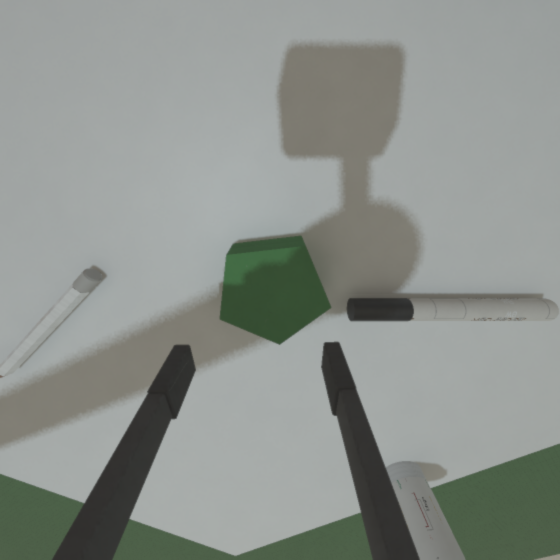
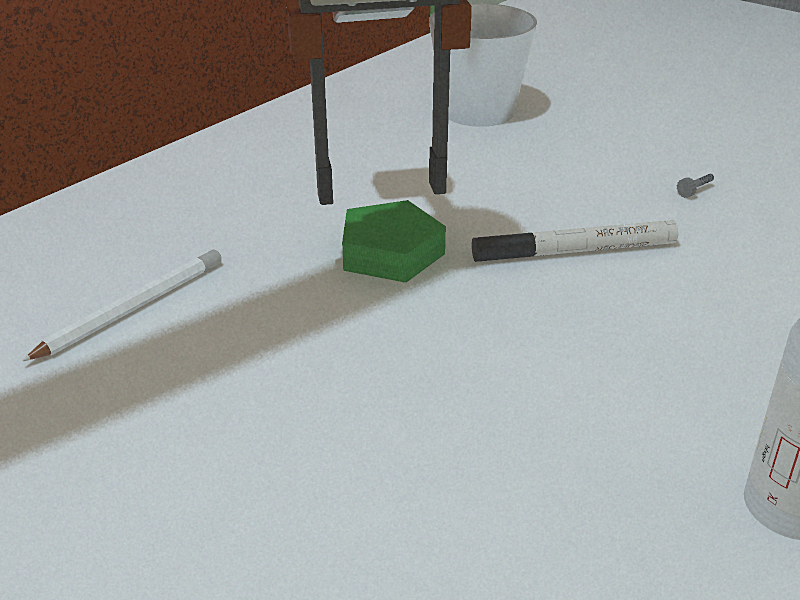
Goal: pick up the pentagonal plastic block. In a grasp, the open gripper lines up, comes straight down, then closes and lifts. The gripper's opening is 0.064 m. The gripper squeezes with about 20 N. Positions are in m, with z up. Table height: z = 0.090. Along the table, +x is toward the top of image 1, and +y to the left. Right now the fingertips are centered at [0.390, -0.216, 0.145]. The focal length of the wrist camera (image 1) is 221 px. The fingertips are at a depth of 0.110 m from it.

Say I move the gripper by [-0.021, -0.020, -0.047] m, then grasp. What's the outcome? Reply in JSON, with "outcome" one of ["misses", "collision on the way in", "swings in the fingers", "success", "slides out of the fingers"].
{"outcome": "slides out of the fingers"}

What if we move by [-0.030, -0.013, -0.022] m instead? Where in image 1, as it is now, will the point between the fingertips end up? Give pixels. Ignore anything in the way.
[282, 365]

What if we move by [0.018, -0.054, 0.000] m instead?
[371, 326]

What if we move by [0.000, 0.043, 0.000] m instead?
[171, 357]
